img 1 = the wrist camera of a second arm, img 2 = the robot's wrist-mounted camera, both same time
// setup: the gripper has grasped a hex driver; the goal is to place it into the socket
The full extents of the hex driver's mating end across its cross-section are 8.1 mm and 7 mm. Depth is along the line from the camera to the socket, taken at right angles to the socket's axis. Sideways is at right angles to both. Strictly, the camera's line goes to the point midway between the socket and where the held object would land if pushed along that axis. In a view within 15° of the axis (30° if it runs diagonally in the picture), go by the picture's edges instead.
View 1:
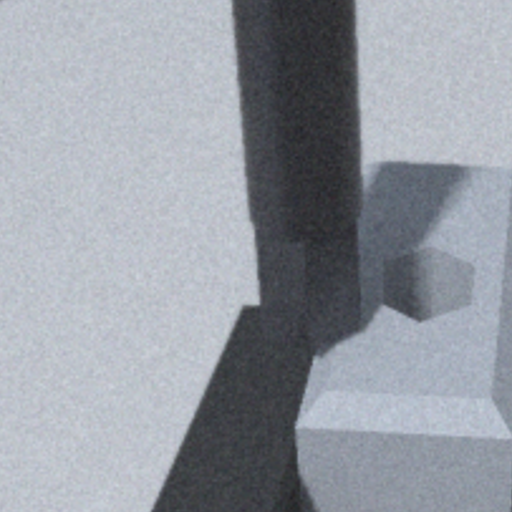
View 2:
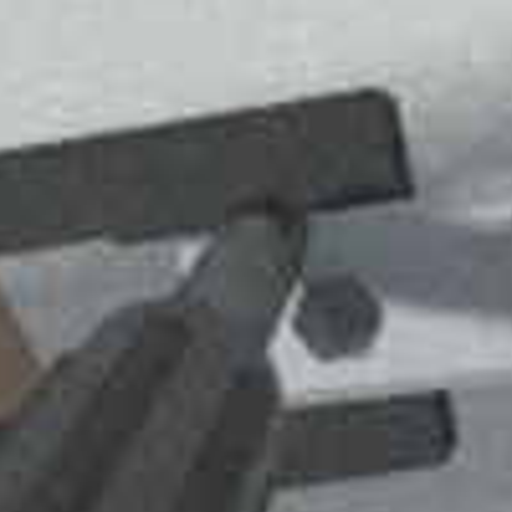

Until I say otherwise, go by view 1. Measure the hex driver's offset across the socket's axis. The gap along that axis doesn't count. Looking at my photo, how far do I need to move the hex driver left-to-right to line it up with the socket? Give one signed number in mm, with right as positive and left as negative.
+8.7 mm

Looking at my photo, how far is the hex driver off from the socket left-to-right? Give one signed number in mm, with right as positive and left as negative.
-8.7 mm

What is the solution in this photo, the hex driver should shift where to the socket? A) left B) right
B

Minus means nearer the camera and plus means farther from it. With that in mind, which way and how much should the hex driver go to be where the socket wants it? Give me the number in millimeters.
+3.1 mm

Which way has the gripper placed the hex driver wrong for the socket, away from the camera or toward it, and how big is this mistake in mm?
Toward the camera, 3.1 mm.

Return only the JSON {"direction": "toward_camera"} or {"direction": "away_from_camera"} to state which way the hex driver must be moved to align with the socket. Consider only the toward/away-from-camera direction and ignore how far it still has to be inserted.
{"direction": "away_from_camera"}

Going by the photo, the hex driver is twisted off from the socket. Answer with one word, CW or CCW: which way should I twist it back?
CW

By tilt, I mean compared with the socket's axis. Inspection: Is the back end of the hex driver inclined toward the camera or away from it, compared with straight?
The back end is inclined 3° away from the camera.
